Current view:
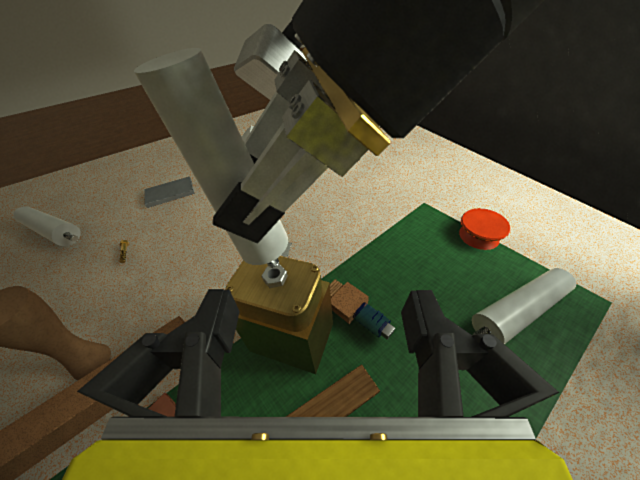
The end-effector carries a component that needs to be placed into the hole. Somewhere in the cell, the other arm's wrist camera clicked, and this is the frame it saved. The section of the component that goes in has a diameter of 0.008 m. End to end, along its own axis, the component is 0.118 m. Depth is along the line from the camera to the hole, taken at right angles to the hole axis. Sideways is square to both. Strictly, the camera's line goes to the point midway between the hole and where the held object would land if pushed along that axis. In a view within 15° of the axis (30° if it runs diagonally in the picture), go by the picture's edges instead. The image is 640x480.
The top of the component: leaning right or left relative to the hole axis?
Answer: left
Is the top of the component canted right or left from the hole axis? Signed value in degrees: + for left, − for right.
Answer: 7
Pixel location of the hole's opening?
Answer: [273, 273]
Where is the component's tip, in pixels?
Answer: [273, 263]
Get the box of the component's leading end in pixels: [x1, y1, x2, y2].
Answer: [267, 258, 279, 267]
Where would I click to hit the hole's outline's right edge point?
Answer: [280, 271]
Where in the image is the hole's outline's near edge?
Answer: [275, 278]
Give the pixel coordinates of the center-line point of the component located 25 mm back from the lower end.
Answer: [260, 237]
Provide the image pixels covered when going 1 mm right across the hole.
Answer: 1.5
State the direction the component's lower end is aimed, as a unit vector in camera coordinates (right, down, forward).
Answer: [0.19, 0.67, 0.72]
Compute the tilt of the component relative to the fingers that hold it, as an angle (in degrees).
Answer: 53
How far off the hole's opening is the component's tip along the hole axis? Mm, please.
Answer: 9.5 mm
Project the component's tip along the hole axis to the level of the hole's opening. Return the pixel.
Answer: [276, 272]
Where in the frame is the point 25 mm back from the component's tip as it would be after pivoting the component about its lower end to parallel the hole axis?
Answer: [265, 236]
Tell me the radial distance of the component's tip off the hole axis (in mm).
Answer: 1.9
